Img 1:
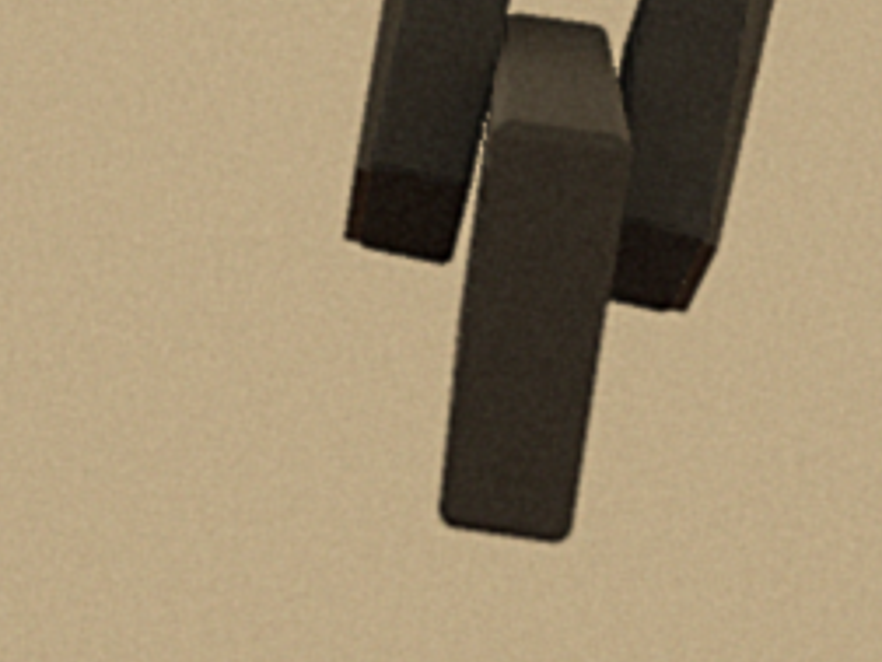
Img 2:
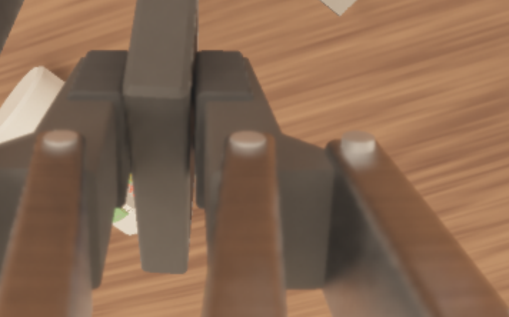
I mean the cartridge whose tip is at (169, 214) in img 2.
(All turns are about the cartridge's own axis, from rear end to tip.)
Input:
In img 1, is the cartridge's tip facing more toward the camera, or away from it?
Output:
Toward
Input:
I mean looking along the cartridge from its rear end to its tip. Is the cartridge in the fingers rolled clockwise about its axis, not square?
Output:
Yes
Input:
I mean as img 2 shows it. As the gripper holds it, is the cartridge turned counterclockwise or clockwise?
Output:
Clockwise
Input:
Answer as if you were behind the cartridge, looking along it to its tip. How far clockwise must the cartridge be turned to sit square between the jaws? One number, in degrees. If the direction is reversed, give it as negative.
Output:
-4
